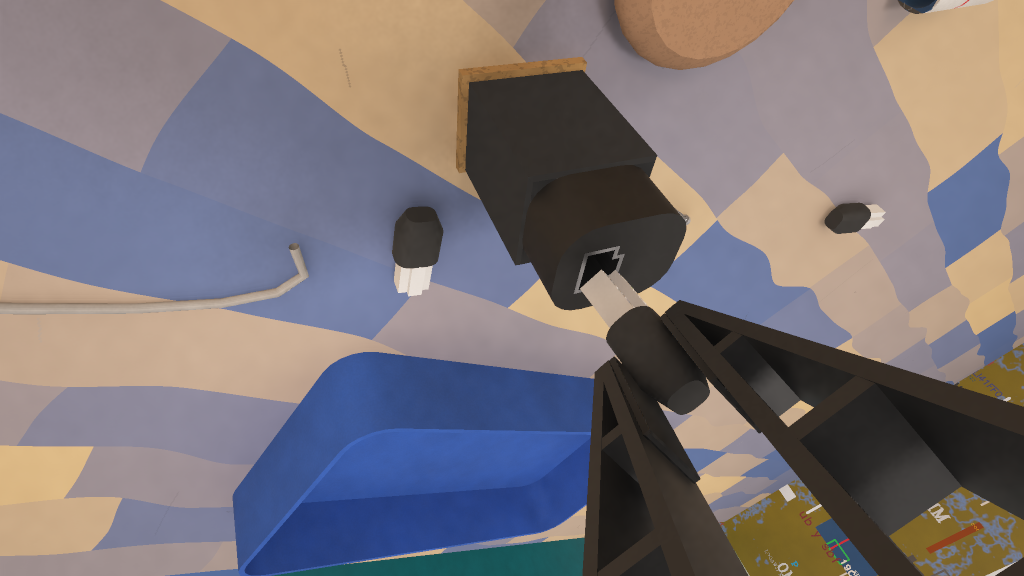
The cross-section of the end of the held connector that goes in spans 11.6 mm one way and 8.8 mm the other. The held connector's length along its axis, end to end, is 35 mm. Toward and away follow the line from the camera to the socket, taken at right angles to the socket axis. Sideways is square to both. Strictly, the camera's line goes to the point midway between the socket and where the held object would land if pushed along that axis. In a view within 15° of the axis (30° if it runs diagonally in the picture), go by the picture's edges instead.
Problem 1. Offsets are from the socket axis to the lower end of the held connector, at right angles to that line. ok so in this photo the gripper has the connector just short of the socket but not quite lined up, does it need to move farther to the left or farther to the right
farther to the right
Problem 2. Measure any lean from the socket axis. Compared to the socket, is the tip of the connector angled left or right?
Left.
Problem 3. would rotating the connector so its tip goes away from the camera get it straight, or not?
no
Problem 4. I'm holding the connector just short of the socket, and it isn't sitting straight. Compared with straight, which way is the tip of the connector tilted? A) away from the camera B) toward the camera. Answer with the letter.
A
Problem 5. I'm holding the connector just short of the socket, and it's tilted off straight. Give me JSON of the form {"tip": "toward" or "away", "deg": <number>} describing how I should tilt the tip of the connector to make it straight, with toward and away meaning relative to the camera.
{"tip": "toward", "deg": 8}
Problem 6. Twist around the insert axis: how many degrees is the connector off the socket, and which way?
41°, counterclockwise
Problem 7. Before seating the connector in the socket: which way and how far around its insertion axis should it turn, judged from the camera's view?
clockwise 41°
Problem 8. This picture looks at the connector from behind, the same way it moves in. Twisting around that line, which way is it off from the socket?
Counterclockwise.
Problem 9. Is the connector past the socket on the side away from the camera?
No
